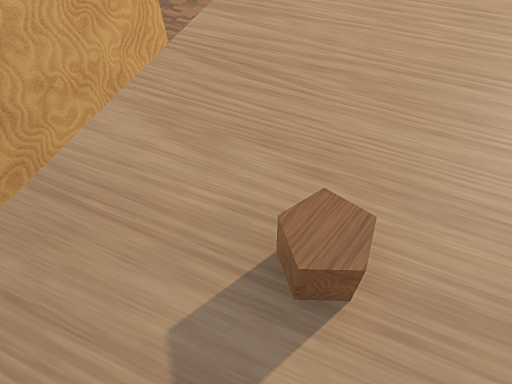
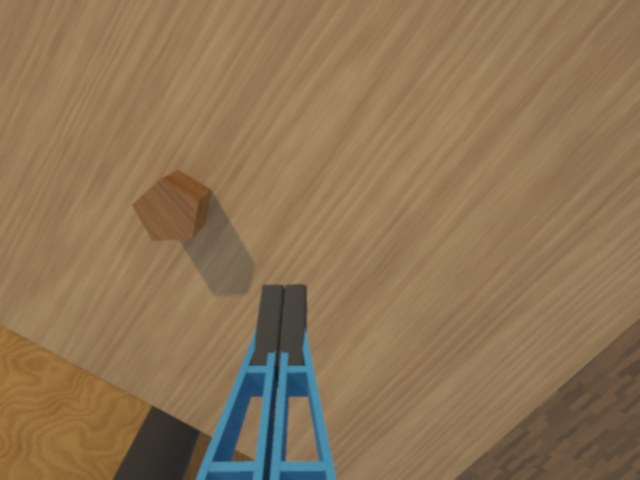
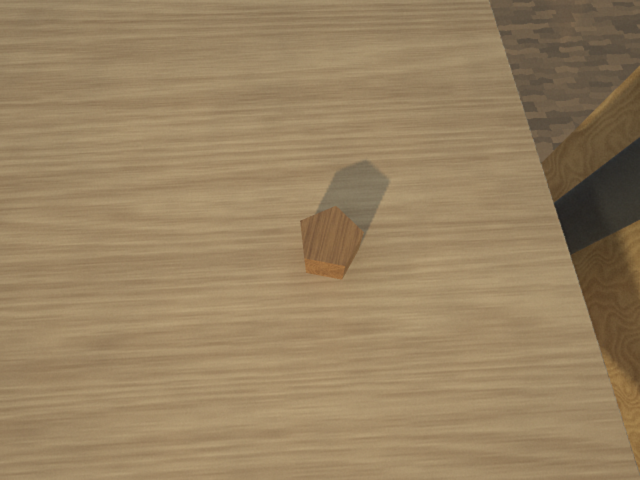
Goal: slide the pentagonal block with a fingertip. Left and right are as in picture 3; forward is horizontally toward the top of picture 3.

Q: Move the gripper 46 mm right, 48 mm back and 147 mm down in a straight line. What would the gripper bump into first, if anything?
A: The pentagonal block
